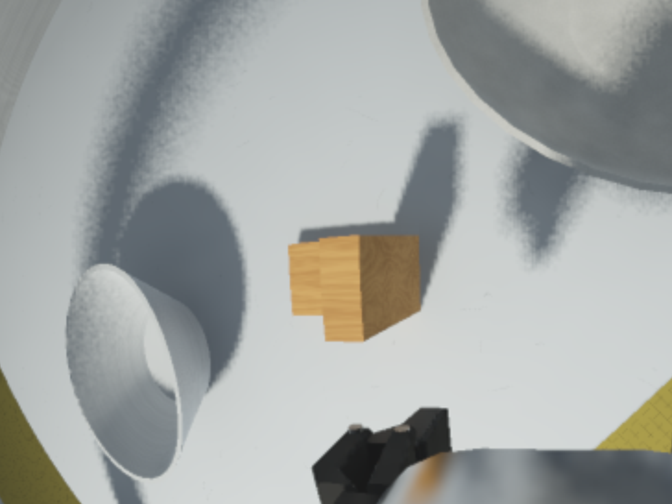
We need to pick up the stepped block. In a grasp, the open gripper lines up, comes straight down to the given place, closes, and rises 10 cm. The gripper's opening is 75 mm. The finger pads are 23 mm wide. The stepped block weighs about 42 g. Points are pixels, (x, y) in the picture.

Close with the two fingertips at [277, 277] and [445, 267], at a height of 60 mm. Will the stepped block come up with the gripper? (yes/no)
yes
